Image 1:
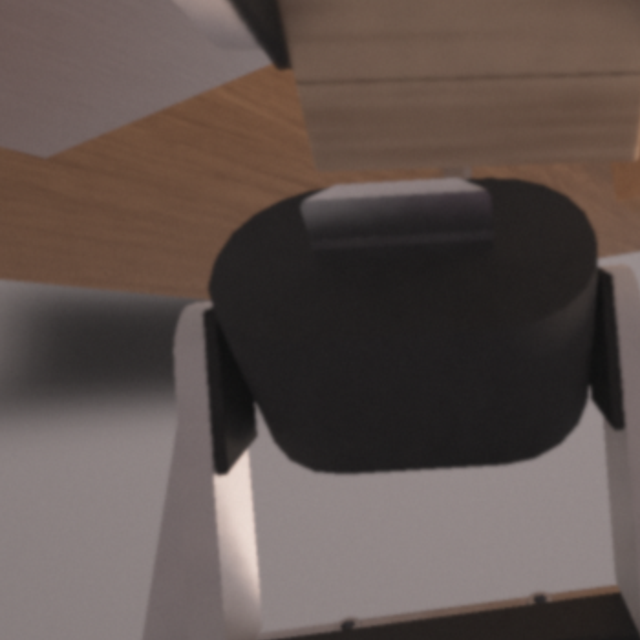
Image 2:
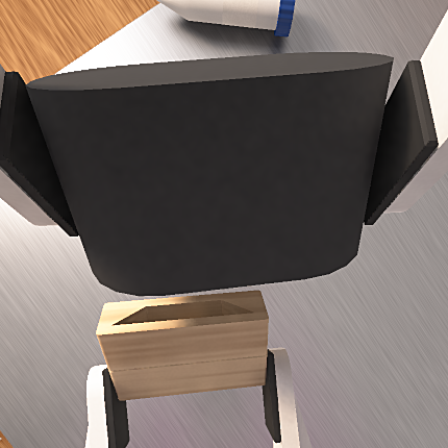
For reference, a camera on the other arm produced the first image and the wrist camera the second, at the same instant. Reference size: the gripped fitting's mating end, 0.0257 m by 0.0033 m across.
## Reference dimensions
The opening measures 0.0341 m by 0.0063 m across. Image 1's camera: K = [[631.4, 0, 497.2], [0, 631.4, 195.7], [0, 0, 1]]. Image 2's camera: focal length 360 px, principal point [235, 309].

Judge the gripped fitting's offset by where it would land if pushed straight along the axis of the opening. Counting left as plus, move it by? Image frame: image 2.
11 mm
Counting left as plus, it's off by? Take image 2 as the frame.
-11 mm
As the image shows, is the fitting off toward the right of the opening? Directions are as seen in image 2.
Yes
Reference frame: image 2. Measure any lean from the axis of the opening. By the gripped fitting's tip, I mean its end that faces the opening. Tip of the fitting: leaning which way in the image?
Right
